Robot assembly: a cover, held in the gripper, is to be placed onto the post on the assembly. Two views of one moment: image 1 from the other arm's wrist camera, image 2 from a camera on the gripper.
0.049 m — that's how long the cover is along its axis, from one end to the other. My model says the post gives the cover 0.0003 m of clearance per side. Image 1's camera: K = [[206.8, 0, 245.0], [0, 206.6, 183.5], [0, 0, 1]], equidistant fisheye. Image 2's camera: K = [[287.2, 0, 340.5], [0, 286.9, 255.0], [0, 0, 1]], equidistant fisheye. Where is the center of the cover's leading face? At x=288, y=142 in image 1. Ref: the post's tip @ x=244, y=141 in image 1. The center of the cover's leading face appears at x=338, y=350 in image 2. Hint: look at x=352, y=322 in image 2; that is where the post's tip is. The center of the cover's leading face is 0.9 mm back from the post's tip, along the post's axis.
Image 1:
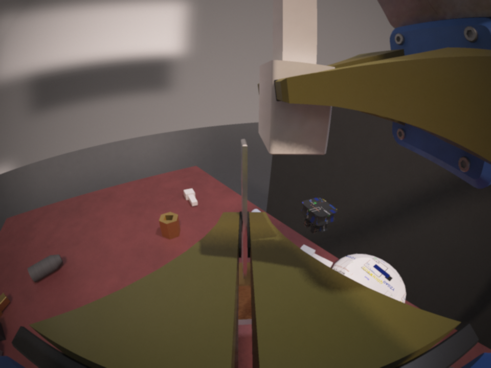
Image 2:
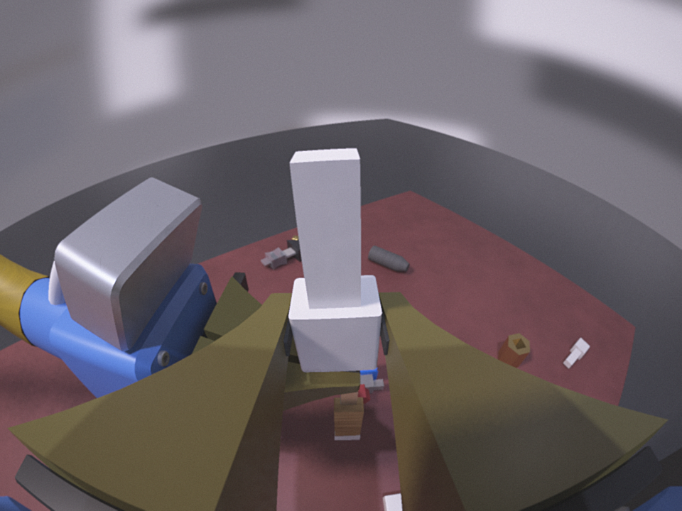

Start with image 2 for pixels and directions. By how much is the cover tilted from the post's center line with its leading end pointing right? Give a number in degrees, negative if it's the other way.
3

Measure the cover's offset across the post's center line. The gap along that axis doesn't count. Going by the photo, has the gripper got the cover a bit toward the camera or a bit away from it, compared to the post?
A bit toward the camera, 11.2 mm.

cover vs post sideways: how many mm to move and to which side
3.6 mm, right
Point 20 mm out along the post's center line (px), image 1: x=243, y=66
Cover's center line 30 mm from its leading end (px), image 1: x=293, y=23
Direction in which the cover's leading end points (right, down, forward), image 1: [0.00, 0.88, 0.48]
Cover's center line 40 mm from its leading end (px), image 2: x=328, y=206
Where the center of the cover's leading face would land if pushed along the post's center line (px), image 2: x=339, y=352
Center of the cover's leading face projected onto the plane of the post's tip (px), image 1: x=288, y=145

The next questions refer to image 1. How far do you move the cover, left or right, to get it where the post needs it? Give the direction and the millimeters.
11.6 mm left

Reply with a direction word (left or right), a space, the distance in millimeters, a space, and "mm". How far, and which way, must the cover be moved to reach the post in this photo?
left 11.6 mm

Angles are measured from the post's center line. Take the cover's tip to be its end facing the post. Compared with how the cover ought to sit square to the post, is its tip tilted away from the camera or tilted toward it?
Away from the camera

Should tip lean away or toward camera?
toward

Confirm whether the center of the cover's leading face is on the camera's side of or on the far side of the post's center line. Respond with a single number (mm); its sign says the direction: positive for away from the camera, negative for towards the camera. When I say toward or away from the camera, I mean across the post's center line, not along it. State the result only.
-2.2

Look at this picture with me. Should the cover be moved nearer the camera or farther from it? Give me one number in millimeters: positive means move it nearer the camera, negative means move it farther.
-2.2 mm
